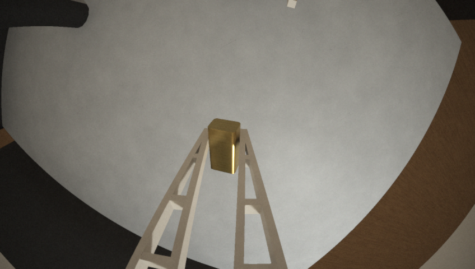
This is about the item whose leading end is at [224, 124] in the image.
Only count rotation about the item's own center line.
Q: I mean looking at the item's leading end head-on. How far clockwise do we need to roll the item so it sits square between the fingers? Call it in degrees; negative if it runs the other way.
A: -15
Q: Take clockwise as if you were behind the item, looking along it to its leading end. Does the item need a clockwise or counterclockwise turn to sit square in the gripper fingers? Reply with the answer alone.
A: clockwise
